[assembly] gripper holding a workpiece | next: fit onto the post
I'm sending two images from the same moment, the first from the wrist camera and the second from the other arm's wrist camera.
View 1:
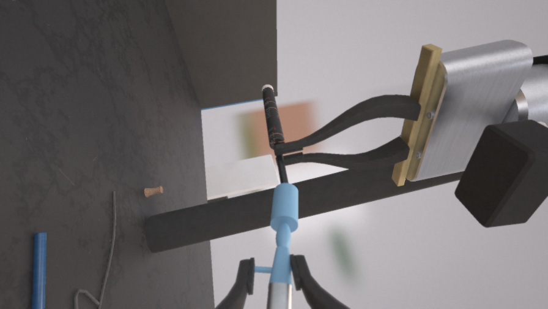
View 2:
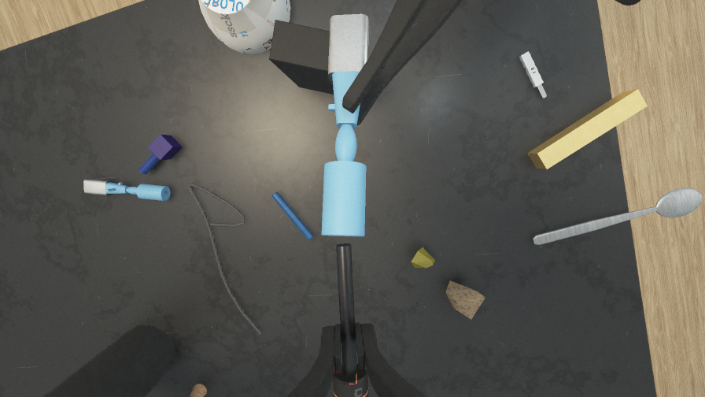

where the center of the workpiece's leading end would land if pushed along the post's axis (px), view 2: (343, 244)
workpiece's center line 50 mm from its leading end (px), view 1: (281, 272)
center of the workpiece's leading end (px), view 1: (286, 191)
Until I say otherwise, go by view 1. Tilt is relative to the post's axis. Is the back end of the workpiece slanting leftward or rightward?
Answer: It slants leftward.
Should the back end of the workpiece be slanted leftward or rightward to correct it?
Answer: It should be slanted rightward.
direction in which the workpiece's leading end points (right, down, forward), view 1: [0.08, -0.59, 0.80]
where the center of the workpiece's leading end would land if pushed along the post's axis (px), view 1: (285, 187)
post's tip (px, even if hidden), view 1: (285, 187)
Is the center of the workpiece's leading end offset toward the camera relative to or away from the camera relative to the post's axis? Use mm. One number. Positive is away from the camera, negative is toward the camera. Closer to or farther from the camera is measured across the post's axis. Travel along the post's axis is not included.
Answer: 0.0
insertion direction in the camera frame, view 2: [0.05, 1.00, 0.04]
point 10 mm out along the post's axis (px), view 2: (342, 216)
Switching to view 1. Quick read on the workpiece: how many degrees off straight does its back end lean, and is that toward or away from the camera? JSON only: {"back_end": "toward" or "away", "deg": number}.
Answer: {"back_end": "toward", "deg": 5}
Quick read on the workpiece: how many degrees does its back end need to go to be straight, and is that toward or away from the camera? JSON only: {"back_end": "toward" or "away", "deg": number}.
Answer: {"back_end": "away", "deg": 5}
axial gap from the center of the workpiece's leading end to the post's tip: 3.1 mm
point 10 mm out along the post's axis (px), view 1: (287, 200)
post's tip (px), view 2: (343, 244)
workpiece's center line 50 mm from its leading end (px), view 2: (347, 99)
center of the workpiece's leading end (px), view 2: (343, 235)
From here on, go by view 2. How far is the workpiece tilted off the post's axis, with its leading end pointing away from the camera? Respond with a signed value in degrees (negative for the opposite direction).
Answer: -10
